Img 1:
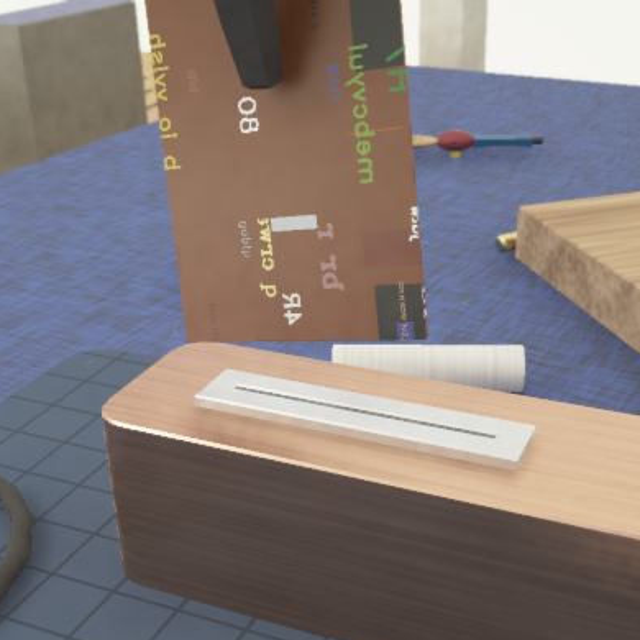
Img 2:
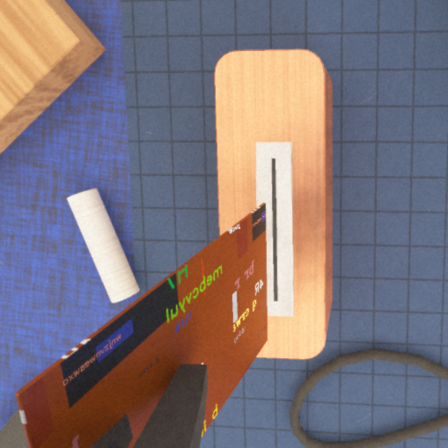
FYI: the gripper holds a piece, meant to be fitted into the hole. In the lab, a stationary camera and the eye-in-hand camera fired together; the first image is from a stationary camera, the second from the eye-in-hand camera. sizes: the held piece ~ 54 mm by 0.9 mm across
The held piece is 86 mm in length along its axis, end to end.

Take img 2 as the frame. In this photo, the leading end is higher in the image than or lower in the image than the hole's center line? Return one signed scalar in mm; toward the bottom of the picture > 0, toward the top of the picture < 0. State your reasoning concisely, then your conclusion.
Leading end at [265, 274], hole at [274, 231]
Gap along the axis ≈ 12.3 mm
Pushed straight in, it lands at [273, 264]
Its miss has a component of 32.7 px toward the bottom of the picture
Scale that way ≈ 2.6 px/mm
Offset = 32.7 / 2.6 = 12.6 mm
=> 12.6
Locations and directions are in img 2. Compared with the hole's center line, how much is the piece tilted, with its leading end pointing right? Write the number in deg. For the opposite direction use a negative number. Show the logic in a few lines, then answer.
Leading end at [265, 274]
50 mm back along its center line: [178, 373]
If it were straight, that would be at [219, 344]
The difference has a component of 45.5 px left
At about 4.07 px/mm, that's 45.5 / 4.07 = 11.2 mm
Its back end leans asin(11.2 / 50) = 13° that way, so its leading end points right
=> 13
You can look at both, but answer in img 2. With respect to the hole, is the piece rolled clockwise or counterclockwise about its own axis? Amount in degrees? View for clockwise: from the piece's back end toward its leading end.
4° clockwise
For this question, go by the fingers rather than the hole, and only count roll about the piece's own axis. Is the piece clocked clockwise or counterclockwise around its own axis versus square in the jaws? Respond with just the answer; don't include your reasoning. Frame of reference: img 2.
clockwise
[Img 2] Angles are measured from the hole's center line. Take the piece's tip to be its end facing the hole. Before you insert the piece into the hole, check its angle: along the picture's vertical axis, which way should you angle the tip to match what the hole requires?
Down
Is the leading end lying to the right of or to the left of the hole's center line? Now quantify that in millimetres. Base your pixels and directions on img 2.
0.7 mm left
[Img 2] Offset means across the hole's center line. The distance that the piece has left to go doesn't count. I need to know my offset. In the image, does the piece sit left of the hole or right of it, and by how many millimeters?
Left of it, 0.7 mm
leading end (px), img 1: [300, 340]
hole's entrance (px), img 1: [359, 409]
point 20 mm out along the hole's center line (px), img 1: [358, 315]
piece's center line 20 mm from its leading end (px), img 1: [289, 237]
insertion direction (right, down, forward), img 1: [0.03, 0.88, 0.47]
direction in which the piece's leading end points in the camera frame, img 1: [0.10, 0.97, 0.20]
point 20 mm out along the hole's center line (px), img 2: [262, 245]
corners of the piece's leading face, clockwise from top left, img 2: [263, 206], [266, 206], [267, 336], [265, 336]
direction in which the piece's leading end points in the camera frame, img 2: [0.30, -0.29, 0.91]
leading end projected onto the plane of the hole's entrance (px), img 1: [302, 396]
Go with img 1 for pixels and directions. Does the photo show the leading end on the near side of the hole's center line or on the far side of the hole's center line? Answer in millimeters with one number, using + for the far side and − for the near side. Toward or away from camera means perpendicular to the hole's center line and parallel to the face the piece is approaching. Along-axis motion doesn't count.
5.8
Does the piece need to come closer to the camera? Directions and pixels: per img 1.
Yes.
